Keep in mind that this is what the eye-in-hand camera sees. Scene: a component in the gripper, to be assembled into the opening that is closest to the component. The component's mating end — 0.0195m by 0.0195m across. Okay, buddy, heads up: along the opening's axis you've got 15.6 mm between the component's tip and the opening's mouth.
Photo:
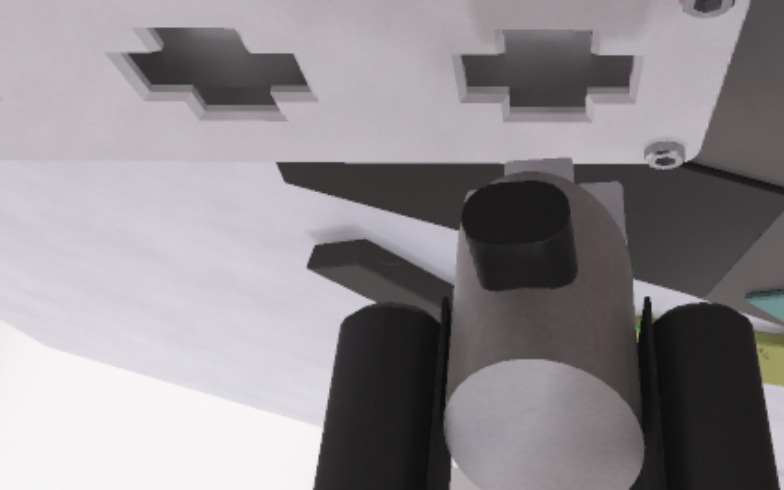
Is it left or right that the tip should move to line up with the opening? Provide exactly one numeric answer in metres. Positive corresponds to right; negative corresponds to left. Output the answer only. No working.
0.0000
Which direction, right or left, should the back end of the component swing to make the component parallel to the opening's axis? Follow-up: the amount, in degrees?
0°
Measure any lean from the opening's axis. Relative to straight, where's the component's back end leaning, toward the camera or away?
It's leaning toward the camera.
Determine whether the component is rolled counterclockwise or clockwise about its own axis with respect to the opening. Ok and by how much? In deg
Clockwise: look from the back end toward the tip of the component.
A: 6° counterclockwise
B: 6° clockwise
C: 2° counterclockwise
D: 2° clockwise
A
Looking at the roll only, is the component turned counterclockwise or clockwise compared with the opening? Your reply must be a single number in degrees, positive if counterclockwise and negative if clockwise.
6
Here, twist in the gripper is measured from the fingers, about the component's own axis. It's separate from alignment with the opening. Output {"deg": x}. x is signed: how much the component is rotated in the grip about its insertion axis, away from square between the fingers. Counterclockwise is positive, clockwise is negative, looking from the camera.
{"deg": 6}
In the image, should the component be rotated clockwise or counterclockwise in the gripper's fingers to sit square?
clockwise
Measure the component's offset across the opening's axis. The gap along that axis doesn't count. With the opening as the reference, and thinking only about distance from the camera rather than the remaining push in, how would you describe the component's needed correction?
Closer to the camera
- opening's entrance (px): (547, 80)
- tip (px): (546, 203)
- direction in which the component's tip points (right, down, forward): [0.00, -0.74, 0.67]
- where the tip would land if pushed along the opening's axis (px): (547, 96)
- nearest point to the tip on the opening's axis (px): (547, 190)
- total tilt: 13°
